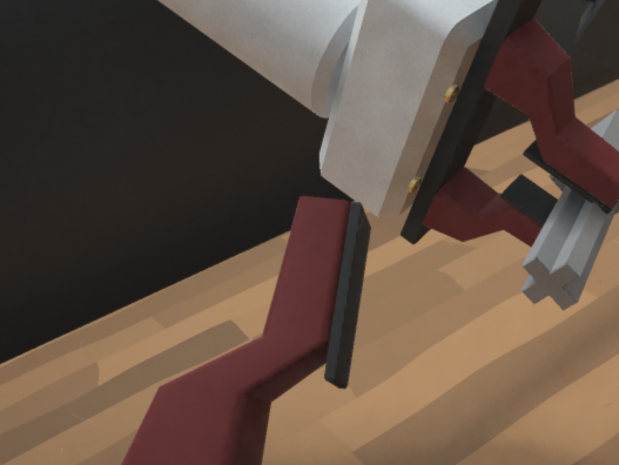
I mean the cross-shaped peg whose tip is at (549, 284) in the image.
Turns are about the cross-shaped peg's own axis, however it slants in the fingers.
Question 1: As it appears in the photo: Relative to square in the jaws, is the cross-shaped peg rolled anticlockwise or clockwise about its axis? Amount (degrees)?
clockwise, 21°
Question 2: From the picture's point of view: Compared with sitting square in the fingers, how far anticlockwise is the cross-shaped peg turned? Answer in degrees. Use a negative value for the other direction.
-21
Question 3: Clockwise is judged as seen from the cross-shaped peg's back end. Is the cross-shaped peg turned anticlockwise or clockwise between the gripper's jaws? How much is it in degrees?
anticlockwise, 21°
